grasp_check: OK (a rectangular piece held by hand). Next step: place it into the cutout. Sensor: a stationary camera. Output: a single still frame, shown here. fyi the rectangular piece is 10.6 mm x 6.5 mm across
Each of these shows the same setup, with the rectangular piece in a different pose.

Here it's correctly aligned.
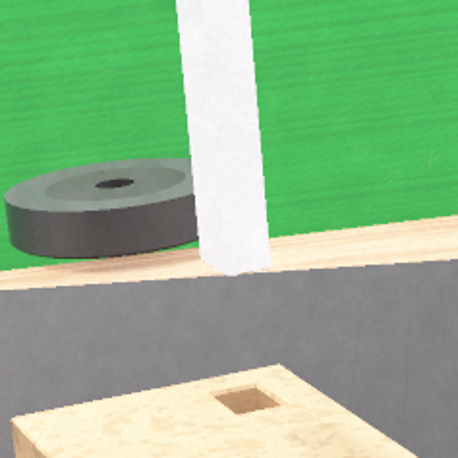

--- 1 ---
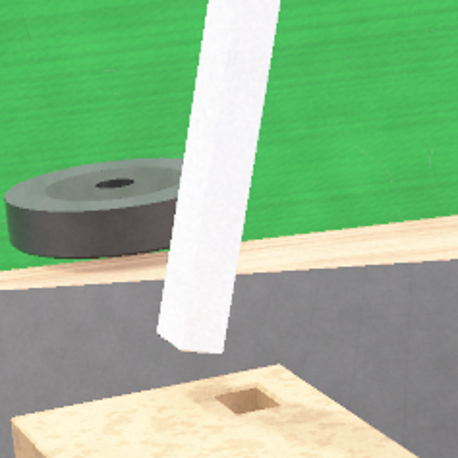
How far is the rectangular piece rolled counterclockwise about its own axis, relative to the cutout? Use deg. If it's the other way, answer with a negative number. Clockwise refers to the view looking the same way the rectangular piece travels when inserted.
0.0

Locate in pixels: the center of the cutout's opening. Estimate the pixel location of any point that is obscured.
(247, 398)

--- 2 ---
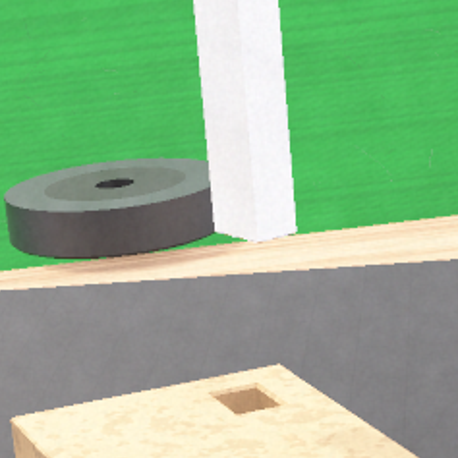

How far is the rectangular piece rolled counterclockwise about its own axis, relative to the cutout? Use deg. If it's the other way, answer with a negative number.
+14.0

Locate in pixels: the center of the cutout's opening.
(247, 398)

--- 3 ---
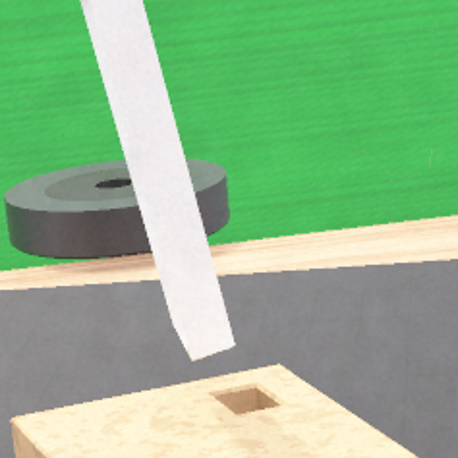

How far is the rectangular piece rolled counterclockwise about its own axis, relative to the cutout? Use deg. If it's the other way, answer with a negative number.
-7.1

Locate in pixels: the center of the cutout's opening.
(247, 398)

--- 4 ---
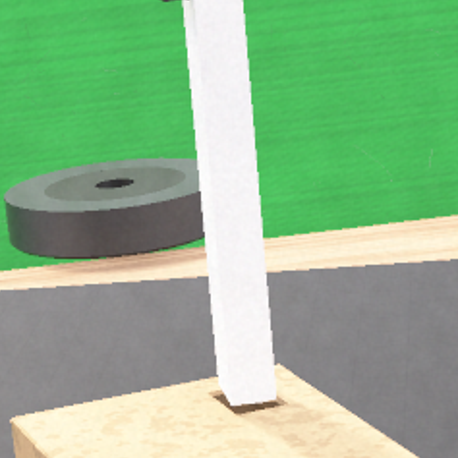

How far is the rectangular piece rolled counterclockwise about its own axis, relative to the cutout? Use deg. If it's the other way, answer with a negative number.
-10.5

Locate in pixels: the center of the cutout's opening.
(247, 398)

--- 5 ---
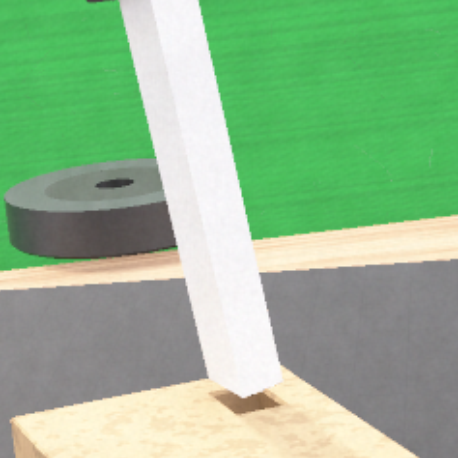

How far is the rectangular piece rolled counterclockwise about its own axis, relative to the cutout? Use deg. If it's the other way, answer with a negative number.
+6.8

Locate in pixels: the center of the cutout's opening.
(247, 398)

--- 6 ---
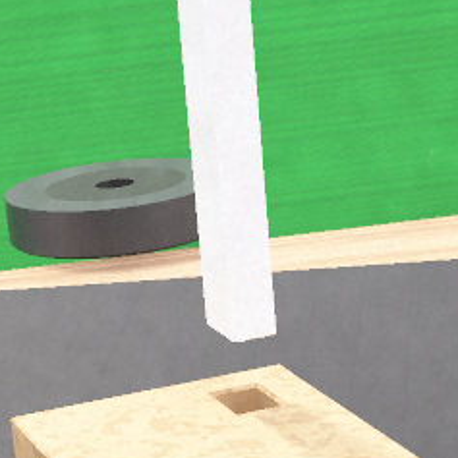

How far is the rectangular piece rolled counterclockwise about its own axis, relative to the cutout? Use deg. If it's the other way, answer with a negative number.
0.0

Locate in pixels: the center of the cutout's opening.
(247, 398)

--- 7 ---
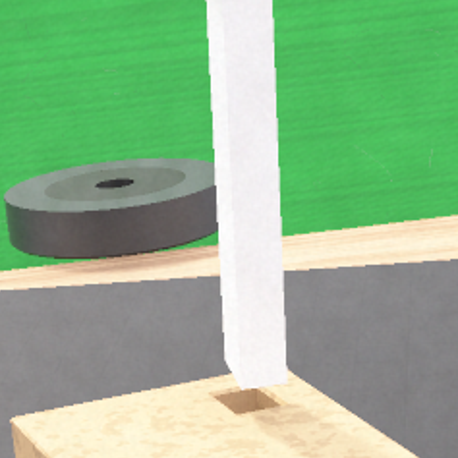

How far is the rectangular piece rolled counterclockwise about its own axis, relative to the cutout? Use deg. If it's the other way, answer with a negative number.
-8.8

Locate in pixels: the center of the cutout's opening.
(247, 398)
